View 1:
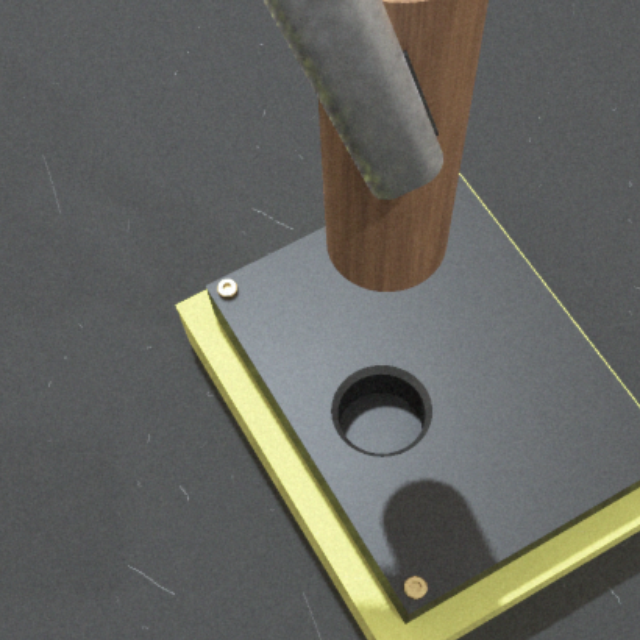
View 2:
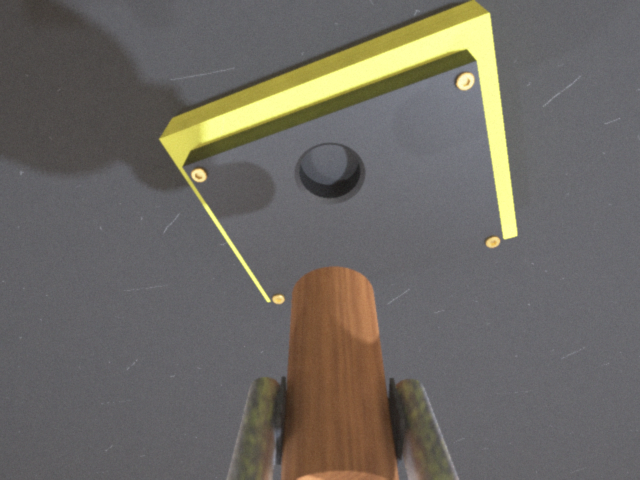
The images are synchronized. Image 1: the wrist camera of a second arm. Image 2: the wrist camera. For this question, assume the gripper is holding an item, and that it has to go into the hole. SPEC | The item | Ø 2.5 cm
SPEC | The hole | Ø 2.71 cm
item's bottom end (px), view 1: [386, 240]
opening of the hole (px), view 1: [381, 410]
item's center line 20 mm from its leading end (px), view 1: [390, 162]
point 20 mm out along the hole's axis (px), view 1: [384, 376]
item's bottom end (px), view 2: [332, 296]
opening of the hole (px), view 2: [329, 175]
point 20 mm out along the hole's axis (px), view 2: [330, 200]
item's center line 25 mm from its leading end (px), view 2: [335, 365]
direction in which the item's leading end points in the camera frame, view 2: [-0.01, -0.64, 0.77]
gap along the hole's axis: 74.5 mm
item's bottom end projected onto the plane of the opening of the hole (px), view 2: [330, 171]
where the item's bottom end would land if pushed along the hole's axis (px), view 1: [376, 410]
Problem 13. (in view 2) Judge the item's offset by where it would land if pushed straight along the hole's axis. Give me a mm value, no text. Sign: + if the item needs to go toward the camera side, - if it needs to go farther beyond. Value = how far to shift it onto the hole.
-1.7
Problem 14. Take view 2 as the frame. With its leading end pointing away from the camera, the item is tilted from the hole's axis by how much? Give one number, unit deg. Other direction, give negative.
0
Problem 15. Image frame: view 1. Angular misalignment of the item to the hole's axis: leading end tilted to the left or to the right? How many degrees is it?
0°
